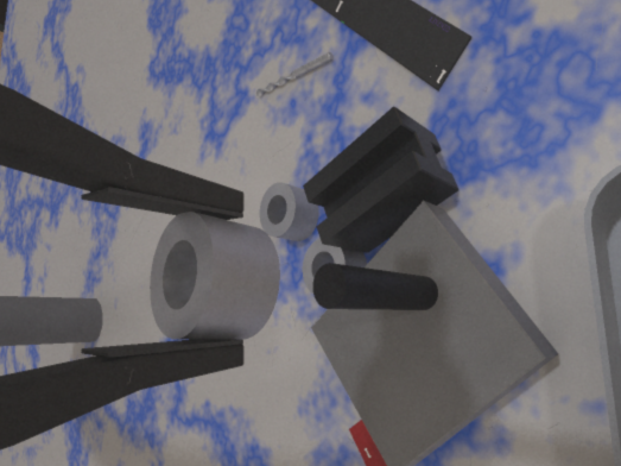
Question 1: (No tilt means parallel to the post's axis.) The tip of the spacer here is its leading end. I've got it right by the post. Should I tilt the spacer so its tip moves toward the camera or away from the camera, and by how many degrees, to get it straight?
Tip away from the camera, 3°

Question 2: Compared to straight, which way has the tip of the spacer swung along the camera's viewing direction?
Toward the camera

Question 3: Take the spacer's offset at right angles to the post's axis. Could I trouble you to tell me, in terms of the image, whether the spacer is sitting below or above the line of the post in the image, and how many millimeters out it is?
Below, 1.0 mm

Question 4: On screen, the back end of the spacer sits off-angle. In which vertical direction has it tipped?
Up

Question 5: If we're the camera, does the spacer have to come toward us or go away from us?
toward us

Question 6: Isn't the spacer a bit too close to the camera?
No
